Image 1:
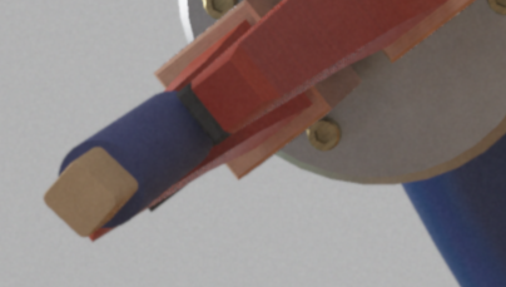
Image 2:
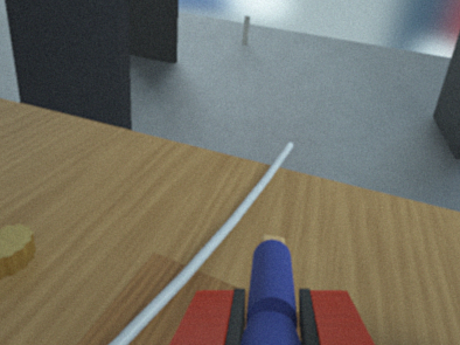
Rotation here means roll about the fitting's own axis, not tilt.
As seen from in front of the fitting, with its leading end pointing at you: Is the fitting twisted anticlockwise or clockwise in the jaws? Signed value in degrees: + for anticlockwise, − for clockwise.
8.7
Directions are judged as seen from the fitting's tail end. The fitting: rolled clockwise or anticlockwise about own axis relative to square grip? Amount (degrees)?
8.7° clockwise
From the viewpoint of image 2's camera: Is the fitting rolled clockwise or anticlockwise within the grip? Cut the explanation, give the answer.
Clockwise
